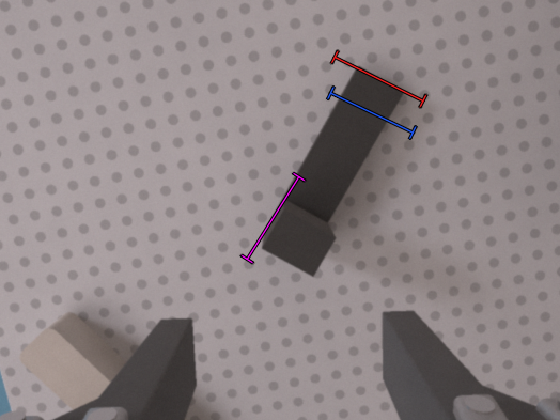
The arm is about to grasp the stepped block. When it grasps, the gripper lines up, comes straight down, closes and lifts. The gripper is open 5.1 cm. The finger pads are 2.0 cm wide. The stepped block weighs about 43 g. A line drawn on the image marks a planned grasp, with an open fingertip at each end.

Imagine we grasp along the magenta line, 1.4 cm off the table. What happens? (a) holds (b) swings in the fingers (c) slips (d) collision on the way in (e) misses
a
